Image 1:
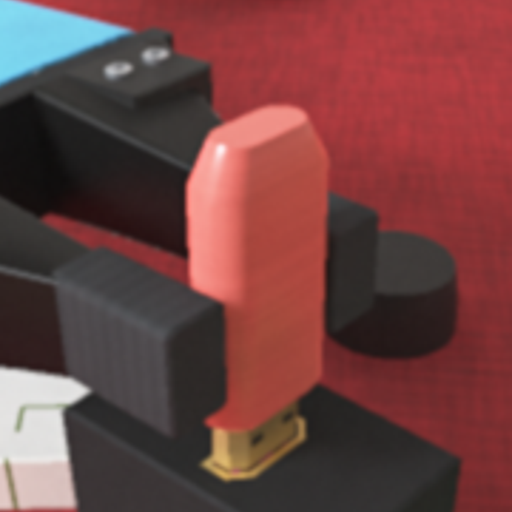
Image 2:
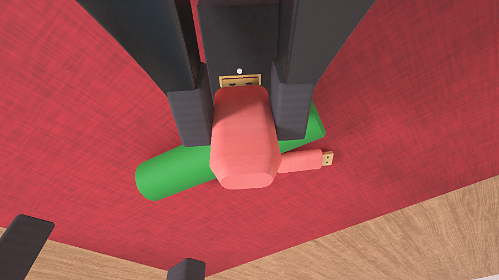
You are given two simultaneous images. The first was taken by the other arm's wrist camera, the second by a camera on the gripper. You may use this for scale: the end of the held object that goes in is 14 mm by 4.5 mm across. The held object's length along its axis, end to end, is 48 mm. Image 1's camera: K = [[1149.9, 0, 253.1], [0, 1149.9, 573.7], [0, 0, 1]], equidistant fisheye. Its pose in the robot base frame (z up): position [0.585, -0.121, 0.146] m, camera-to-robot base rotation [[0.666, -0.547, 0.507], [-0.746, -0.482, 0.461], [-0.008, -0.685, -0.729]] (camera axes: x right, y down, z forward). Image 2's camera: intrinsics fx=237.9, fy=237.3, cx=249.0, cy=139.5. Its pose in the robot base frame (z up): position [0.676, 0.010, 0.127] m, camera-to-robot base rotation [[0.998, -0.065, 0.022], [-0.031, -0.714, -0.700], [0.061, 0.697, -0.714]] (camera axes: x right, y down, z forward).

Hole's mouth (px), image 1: (260, 445)
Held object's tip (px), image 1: (260, 445)
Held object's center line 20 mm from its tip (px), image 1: (260, 325)
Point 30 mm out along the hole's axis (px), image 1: (259, 259)
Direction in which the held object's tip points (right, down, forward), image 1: [0.01, 0.68, 0.73]
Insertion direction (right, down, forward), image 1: [0.01, 0.68, 0.73]
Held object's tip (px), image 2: (240, 83)
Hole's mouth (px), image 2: (240, 83)
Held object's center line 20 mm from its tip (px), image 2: (242, 114)
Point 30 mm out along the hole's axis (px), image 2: (243, 133)
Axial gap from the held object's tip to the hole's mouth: 0 mm
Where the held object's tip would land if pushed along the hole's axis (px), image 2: (240, 83)
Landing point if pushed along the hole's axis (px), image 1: (260, 445)
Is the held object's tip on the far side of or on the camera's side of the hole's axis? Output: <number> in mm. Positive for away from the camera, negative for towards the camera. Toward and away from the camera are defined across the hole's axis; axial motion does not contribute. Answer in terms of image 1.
0
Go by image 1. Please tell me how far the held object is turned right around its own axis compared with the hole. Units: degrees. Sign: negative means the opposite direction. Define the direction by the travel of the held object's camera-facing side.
0.0
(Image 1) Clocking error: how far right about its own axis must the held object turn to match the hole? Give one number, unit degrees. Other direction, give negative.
0.0
